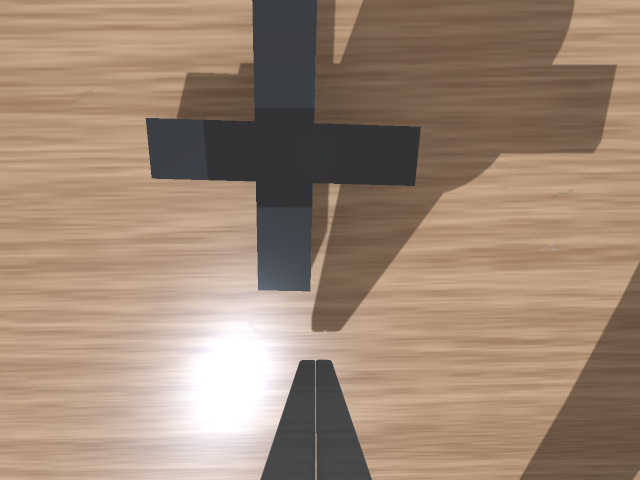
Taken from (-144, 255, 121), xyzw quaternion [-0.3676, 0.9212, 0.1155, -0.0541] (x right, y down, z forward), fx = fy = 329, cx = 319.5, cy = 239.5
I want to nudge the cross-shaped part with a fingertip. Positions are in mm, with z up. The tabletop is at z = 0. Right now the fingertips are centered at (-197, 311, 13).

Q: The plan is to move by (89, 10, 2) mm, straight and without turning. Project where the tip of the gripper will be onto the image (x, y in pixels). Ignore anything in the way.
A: (98, 226)

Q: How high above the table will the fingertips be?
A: 14 mm

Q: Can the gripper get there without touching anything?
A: Yes
